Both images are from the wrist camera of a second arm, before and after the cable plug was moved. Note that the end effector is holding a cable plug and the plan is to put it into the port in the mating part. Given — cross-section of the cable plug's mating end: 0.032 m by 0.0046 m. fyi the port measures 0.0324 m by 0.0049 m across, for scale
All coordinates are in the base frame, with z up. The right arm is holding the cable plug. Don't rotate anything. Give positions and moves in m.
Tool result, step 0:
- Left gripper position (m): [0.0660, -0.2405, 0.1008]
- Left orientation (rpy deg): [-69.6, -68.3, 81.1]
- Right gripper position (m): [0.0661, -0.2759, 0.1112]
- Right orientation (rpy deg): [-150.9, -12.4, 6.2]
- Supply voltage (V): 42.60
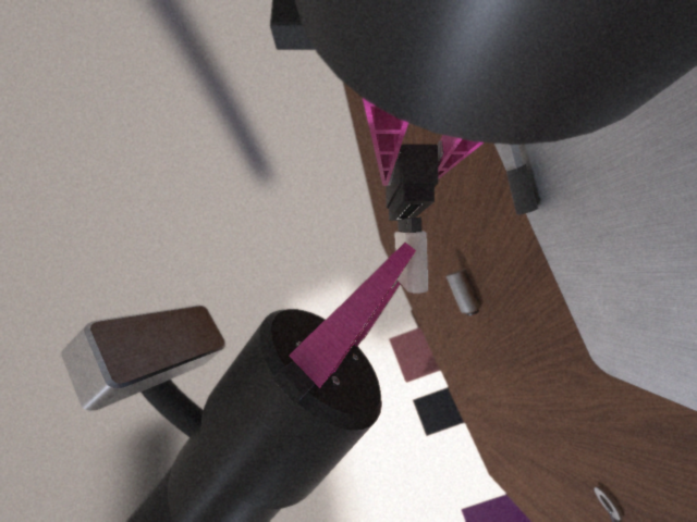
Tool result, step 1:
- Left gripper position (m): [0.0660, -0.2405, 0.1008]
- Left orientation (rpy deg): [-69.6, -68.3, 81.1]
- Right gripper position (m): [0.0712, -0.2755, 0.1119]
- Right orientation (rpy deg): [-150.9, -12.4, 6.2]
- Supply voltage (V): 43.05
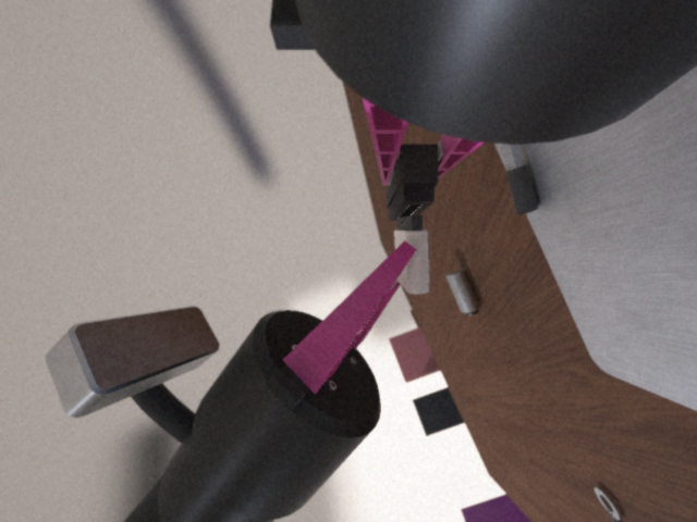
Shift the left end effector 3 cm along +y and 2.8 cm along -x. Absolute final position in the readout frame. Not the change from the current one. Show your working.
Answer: Now at [0.0660, -0.2405, 0.1008]
Move by [-0.0280, 0.0300, 0.0000]
x: 0.0660 - 0.0280 = 0.0380
y: -0.2405 + 0.0300 = -0.2105
z: 0.1008 + 0.0000 = 0.1008
Answer: [0.0380, -0.2105, 0.1008]
